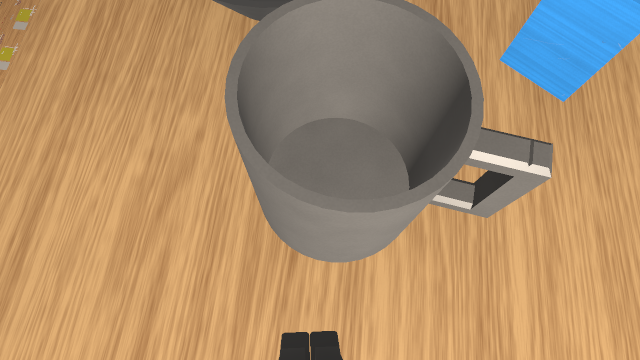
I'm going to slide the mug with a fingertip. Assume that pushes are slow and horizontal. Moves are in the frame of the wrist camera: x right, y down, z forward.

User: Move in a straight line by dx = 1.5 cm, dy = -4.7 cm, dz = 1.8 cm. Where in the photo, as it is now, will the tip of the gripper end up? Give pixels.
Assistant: (354, 190)

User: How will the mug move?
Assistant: It slides along with almost no turn.

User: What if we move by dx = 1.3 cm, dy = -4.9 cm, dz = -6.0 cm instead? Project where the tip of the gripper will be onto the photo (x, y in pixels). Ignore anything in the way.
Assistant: (384, 186)

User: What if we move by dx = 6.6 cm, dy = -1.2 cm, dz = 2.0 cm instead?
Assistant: (493, 285)
